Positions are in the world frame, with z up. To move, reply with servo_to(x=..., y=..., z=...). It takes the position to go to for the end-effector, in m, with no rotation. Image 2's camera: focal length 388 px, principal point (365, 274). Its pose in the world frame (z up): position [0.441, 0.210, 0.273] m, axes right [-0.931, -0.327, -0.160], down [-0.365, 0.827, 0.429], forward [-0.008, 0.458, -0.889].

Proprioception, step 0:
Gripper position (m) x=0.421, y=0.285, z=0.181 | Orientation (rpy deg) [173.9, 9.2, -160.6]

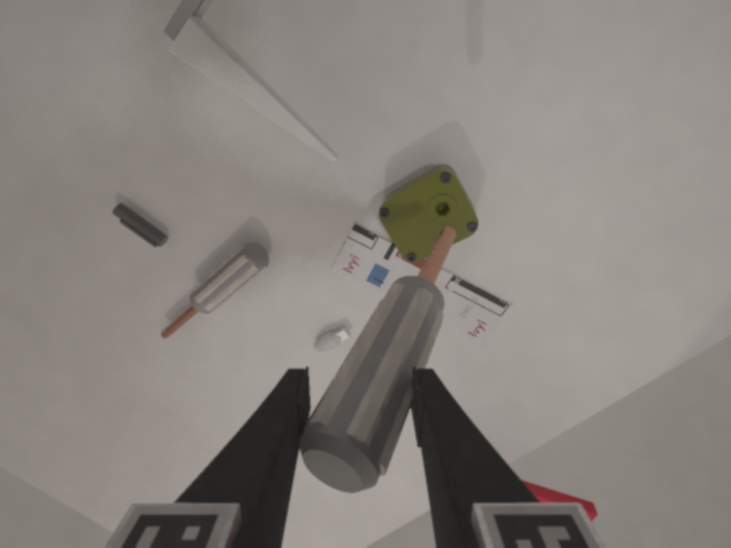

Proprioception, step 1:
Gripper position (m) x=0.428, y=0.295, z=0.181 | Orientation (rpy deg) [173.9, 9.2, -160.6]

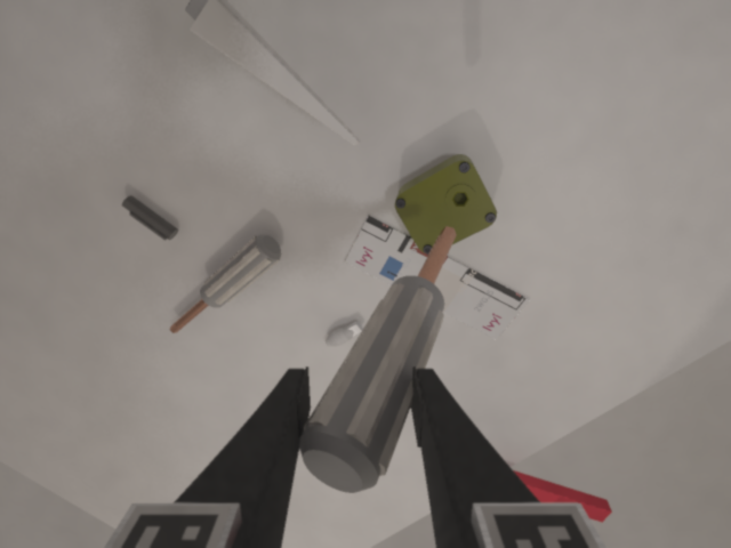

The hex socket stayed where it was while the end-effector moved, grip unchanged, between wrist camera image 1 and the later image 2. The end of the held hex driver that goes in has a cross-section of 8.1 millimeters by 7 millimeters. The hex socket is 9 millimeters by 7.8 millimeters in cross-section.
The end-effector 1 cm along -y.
servo_to(x=0.428, y=0.285, z=0.181)
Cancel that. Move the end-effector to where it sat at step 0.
servo_to(x=0.421, y=0.285, z=0.181)
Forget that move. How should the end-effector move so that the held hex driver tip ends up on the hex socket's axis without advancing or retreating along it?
servo_to(x=0.422, y=0.288, z=0.181)
